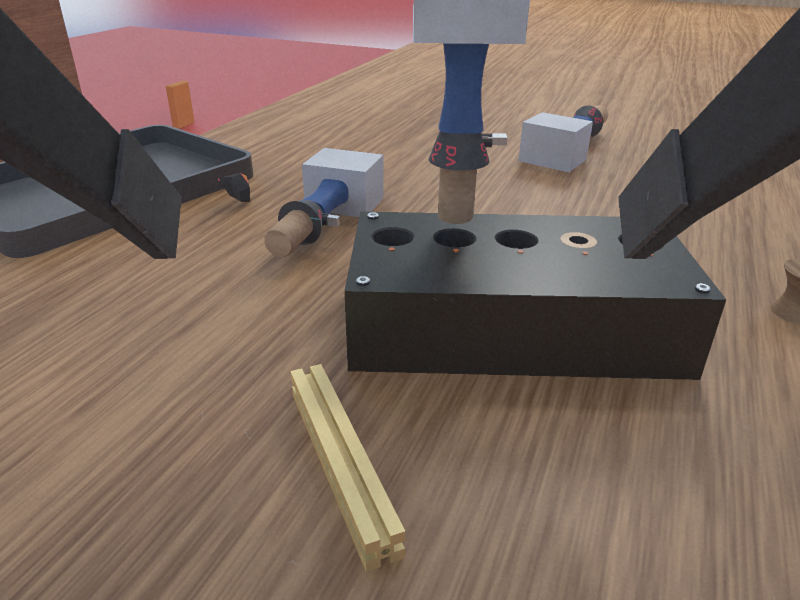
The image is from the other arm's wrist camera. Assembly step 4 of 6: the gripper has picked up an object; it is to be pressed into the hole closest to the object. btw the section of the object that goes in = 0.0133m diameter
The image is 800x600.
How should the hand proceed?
Shift the object 6.1 mm nearer to the camera. Then guide it straight in.
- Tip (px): (455, 216)
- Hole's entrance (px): (454, 237)
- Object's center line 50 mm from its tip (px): (463, 77)
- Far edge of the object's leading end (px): (455, 210)
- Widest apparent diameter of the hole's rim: 40 px
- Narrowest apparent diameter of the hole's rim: 18 px
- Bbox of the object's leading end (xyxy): [438, 209, 472, 223]
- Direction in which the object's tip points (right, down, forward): [-0.01, 0.85, 0.52]
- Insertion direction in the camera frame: [-0.01, 0.85, 0.52]
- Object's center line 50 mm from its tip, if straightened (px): (463, 77)
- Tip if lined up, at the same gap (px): (455, 223)
